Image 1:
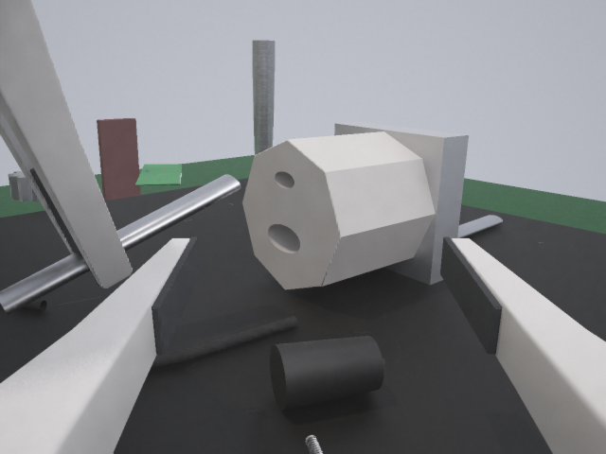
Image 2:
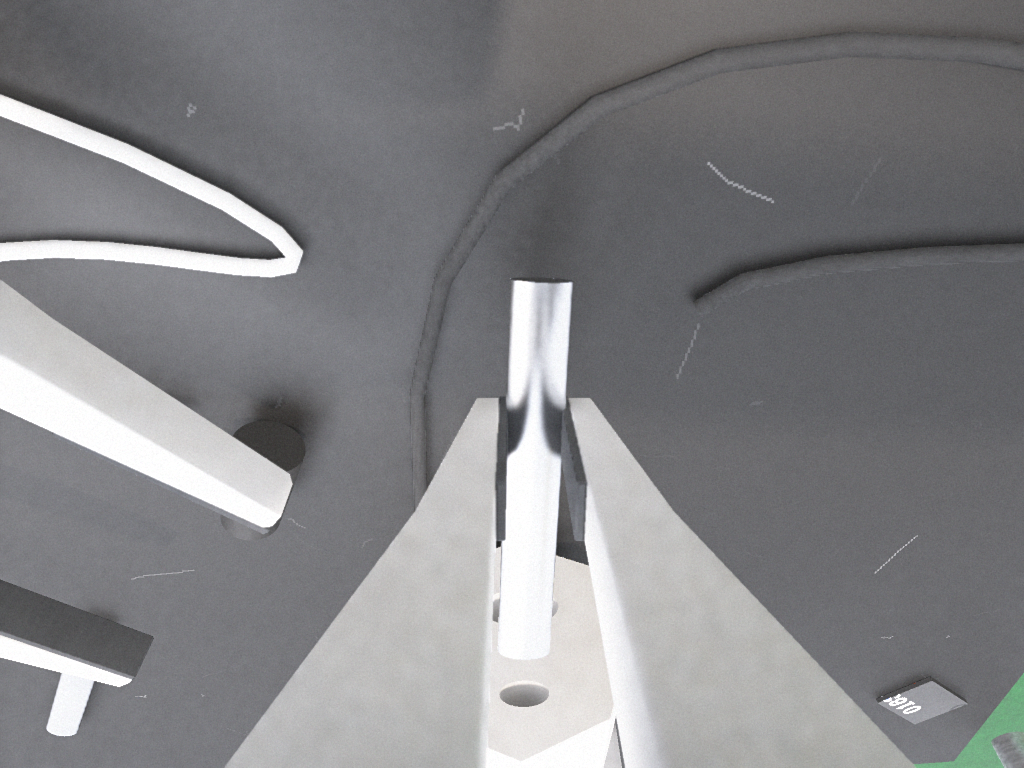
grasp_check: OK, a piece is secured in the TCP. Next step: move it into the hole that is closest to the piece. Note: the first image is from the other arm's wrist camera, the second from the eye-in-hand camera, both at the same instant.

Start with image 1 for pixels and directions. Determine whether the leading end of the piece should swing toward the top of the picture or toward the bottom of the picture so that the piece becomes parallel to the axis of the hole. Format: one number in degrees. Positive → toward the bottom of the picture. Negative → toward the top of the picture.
+19
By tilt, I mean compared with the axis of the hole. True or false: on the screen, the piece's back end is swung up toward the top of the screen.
False
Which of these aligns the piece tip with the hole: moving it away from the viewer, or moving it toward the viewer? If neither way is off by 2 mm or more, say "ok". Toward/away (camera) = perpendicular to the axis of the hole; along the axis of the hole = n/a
ok
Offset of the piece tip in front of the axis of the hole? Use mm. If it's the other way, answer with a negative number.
+1.0
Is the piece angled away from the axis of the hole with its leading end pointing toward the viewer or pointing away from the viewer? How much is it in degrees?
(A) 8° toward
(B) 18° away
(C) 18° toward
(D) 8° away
A
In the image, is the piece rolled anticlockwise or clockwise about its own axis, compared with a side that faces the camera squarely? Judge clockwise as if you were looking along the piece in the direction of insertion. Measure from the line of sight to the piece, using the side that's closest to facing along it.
Clockwise
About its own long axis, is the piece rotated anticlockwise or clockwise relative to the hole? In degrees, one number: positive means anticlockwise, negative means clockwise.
-2
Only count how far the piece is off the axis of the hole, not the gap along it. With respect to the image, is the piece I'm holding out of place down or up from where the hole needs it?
up
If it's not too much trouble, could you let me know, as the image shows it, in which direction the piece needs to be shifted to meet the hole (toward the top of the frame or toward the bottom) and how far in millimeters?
Toward the bottom of the frame, 2.0 mm
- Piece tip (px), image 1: (232, 182)
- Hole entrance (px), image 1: (284, 180)
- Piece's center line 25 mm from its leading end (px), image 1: (173, 213)
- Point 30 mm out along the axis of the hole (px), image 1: (219, 189)
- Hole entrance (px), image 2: (524, 693)
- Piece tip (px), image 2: (523, 650)
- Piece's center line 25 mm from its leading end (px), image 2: (528, 554)
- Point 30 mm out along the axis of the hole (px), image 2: (525, 628)
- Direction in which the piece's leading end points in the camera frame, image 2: [-0.03, 0.95, 0.32]
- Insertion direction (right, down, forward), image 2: [0.00, 0.78, 0.63]
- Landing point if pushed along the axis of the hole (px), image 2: (522, 702)
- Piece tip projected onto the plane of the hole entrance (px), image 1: (285, 174)
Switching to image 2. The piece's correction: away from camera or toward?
Away from the camera.
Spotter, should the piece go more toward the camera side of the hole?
No
